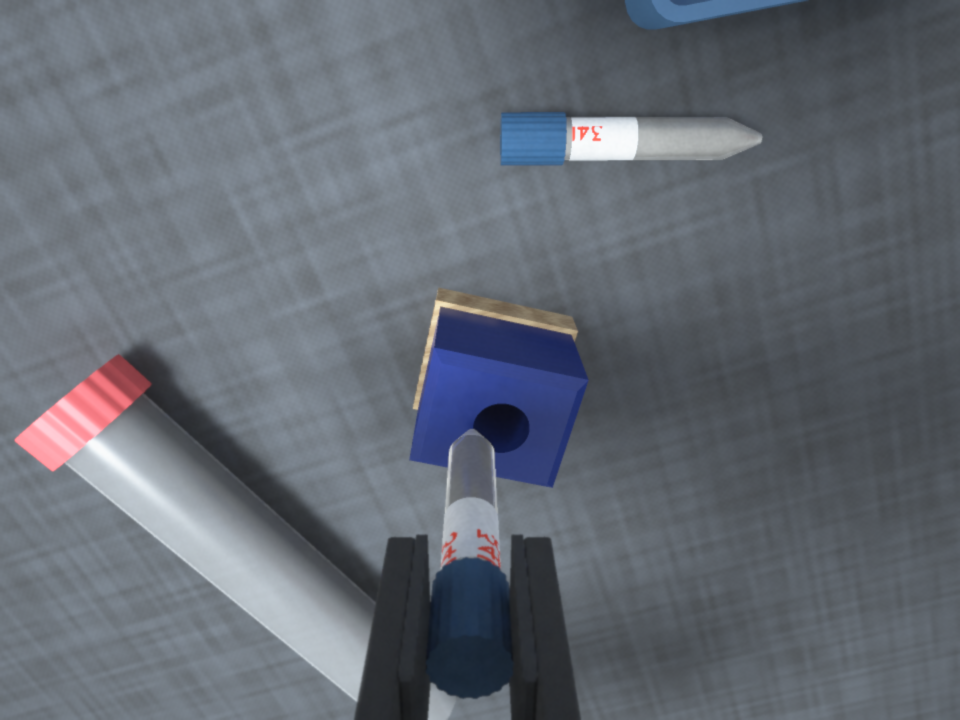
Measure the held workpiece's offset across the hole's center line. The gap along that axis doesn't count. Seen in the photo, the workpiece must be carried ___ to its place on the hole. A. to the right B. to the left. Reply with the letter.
A
